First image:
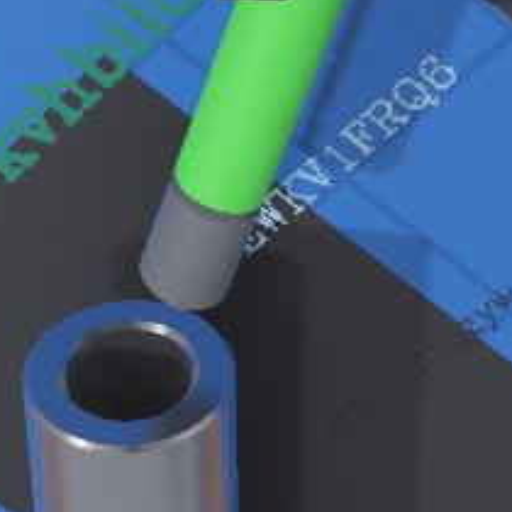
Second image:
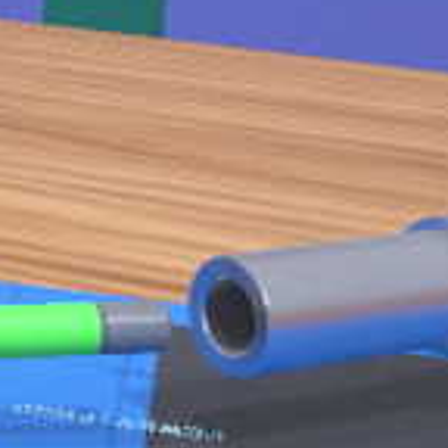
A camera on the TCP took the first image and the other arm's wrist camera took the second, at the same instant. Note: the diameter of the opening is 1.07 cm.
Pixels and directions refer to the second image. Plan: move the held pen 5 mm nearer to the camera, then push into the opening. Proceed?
No. Swing the held pen's back end 5° toward the bottom of the picture and 17° nearer to the camera, pivoting on its leading end. Then make that move, and guide it straight in.
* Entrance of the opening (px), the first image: (129, 369)
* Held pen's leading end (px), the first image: (180, 285)
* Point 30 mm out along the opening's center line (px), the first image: (112, 64)
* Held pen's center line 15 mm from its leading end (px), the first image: (235, 141)
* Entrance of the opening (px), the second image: (227, 316)
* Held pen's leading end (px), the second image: (166, 326)
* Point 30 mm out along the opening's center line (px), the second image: (57, 339)
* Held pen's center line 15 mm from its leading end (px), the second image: (66, 330)
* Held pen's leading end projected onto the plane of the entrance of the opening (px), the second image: (206, 321)
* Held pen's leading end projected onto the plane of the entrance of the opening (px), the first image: (182, 354)
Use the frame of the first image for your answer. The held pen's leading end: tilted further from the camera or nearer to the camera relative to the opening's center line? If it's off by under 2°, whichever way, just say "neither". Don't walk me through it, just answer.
neither
